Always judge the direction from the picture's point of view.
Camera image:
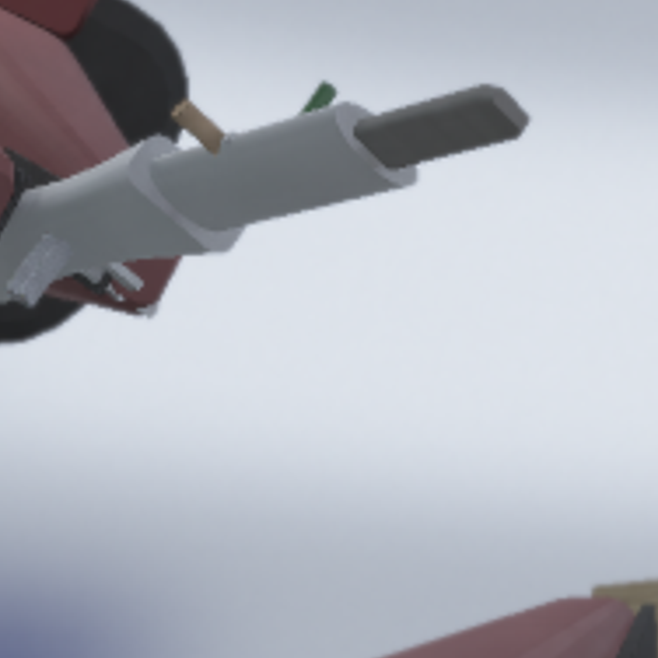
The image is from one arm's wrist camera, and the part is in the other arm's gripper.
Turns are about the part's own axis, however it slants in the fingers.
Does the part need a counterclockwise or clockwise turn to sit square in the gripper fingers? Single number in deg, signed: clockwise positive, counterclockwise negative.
-17.1

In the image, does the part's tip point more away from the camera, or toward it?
toward

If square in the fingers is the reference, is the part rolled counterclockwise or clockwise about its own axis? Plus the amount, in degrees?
clockwise, 17.1 degrees
